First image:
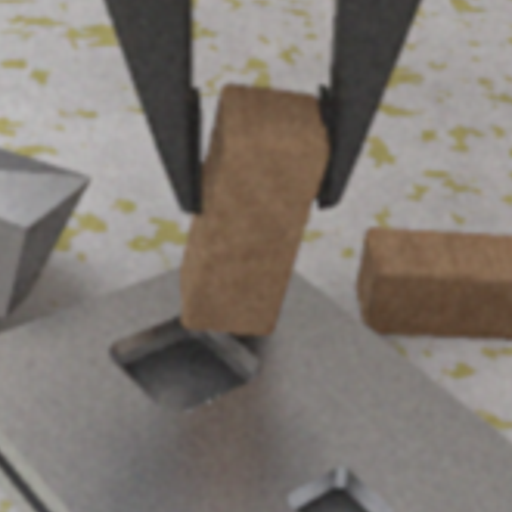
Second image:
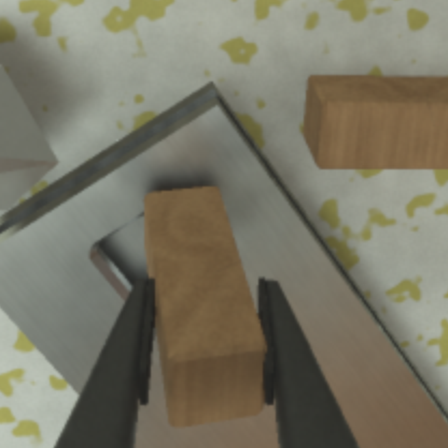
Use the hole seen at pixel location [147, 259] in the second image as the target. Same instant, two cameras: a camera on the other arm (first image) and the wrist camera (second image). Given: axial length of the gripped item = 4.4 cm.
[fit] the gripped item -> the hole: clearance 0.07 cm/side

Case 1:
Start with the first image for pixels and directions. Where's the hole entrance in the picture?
(185,360)
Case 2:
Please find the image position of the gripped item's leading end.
(225,302)
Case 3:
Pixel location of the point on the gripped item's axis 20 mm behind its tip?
(246,223)
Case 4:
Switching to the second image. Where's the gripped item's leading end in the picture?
(181,217)
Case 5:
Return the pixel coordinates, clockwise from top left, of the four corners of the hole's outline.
(92,251), (158,210), (202,265), (137,306)
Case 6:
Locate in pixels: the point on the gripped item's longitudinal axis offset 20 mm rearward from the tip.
(195,283)
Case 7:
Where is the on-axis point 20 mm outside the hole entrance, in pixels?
(148,319)
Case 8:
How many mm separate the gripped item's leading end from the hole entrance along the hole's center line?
3.3 mm
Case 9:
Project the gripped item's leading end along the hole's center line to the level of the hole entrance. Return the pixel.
(180,209)
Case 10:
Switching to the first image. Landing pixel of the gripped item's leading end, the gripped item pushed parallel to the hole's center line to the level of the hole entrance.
(224,316)
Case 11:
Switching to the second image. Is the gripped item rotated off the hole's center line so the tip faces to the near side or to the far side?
Near side
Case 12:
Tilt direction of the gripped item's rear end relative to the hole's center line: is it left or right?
Right
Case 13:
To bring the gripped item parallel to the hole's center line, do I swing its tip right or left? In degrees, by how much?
5 deg right
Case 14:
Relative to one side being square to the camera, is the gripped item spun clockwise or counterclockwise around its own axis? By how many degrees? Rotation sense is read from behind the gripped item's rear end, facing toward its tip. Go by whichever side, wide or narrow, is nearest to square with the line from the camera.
10 deg clockwise
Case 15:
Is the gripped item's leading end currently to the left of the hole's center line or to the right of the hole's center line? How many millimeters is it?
8.3 mm right
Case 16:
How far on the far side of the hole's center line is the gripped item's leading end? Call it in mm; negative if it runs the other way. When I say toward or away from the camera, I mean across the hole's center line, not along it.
-12.6
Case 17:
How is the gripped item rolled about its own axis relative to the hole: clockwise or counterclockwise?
Clockwise
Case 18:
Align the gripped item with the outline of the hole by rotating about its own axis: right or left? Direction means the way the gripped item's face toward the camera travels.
Left
